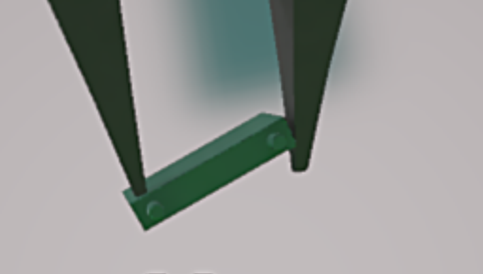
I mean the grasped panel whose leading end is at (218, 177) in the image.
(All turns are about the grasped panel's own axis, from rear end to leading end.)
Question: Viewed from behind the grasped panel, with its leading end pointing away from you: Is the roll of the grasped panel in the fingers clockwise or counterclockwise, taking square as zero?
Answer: Clockwise
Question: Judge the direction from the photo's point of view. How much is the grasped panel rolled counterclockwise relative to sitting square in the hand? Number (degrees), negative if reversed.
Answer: 21
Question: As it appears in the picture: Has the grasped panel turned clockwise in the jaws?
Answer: No
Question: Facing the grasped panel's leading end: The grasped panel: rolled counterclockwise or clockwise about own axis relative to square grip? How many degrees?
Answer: Counterclockwise, 21°
